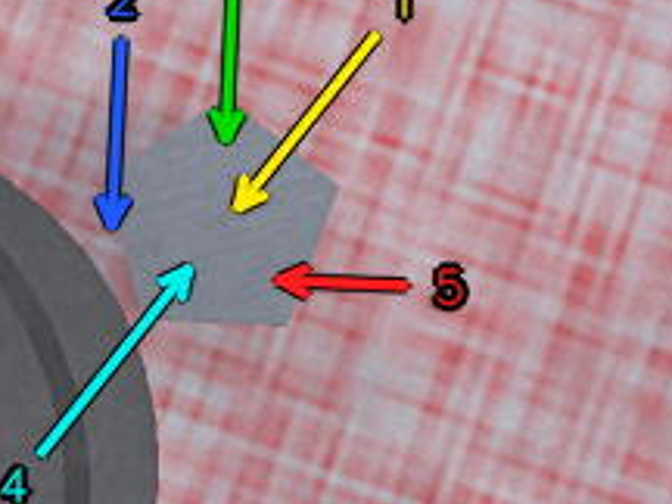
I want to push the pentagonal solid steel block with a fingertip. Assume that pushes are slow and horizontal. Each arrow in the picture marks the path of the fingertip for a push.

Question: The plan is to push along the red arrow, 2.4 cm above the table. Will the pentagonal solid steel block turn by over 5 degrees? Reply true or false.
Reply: true
